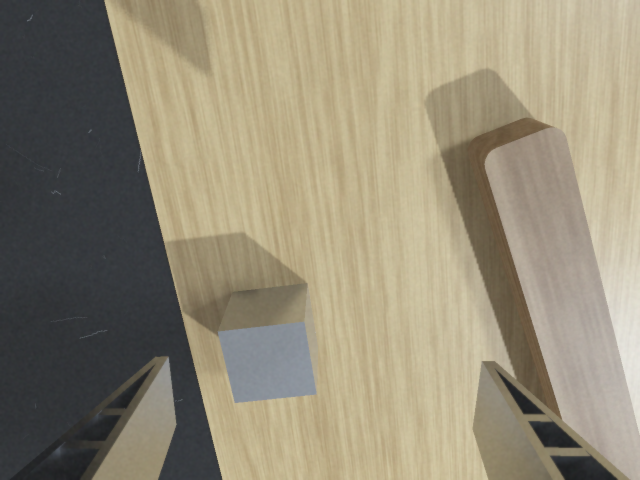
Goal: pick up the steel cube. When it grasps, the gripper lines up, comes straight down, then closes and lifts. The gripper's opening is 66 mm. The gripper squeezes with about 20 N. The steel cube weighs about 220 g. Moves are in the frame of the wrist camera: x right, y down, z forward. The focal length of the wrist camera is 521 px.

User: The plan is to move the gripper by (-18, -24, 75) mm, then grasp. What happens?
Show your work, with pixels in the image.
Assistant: Open fingertips: (181, 264) and (363, 266)
Their height above the table: 14 mm
Way in: clear.
Between the pads: nothing. They close 5 mm to the side of it.
Answer: The fingers miss it, and close on air.

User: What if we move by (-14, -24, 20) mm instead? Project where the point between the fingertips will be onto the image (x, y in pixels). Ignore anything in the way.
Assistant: (268, 277)

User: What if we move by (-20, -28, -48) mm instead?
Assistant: (163, 285)

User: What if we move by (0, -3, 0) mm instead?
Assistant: (324, 381)

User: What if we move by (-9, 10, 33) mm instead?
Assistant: (291, 394)

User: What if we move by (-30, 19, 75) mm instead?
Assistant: (238, 384)

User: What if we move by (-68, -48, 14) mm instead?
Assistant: (44, 181)

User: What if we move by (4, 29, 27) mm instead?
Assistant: (339, 471)
